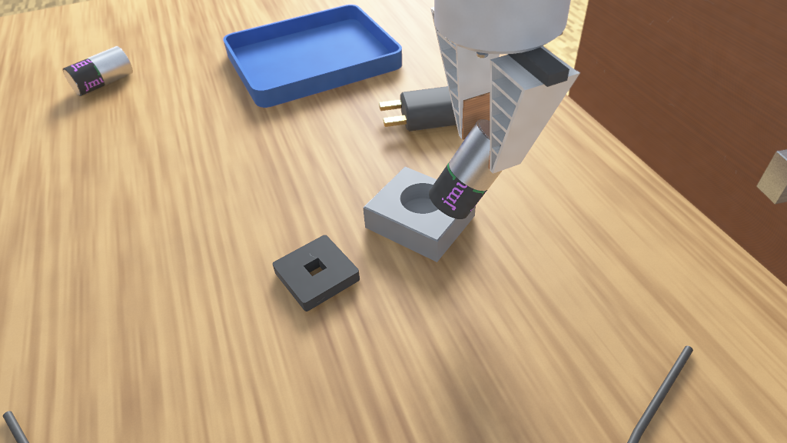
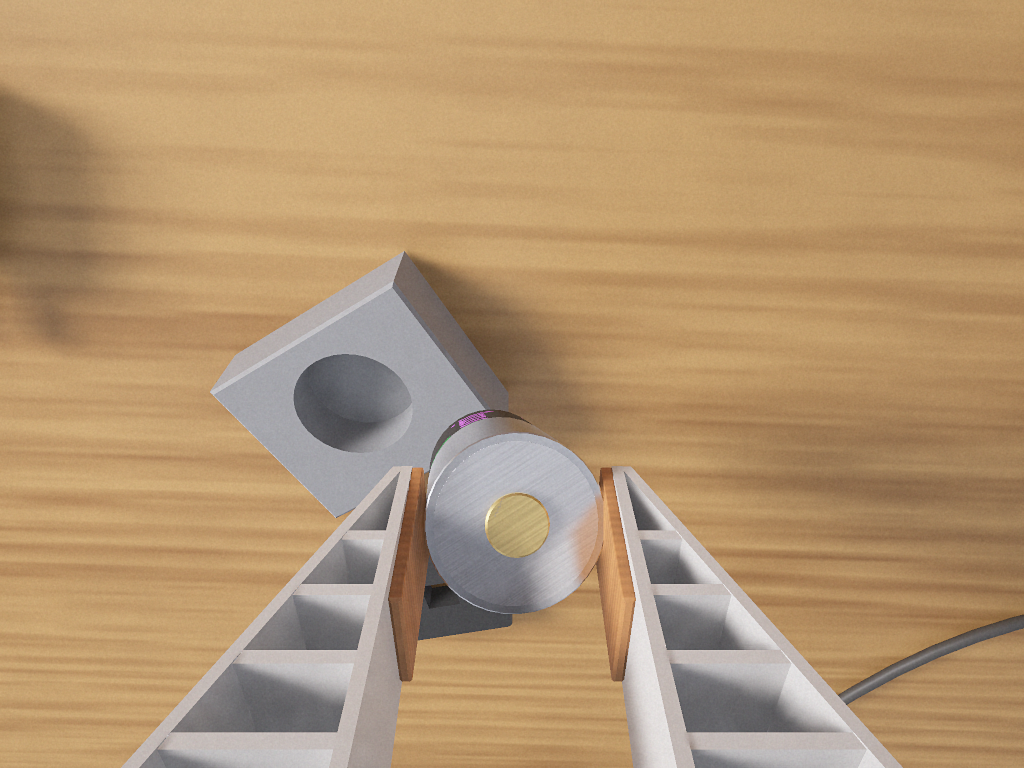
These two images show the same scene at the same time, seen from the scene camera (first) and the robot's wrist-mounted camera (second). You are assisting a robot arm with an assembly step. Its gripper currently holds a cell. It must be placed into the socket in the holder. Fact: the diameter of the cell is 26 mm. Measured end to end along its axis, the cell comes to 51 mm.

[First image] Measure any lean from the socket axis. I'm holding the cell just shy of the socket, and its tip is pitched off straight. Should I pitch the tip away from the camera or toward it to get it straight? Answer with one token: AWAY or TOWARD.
AWAY
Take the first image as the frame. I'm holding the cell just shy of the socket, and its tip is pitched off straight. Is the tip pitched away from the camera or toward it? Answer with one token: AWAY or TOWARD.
TOWARD
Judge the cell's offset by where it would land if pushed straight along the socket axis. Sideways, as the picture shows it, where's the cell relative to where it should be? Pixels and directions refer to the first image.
Too far right
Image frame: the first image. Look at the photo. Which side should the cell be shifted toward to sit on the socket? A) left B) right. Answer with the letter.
A
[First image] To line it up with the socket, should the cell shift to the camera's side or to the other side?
the other side
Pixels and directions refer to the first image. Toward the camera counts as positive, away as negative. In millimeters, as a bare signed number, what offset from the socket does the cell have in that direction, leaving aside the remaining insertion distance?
30.3
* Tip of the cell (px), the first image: [448, 203]
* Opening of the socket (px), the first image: [422, 197]
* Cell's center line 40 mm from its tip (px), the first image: [487, 149]
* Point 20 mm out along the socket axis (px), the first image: [422, 173]
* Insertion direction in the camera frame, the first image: [0.04, 0.70, 0.71]
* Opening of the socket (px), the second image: [353, 405]
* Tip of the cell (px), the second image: [490, 470]
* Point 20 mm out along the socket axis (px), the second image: [335, 456]
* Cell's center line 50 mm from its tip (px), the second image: [516, 523]
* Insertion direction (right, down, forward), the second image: [0.00, -0.53, 0.85]
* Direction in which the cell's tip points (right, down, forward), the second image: [-0.10, -0.03, 0.99]
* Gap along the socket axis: 24.3 mm
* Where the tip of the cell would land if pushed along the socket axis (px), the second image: [493, 407]
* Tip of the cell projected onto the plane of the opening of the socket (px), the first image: [447, 232]
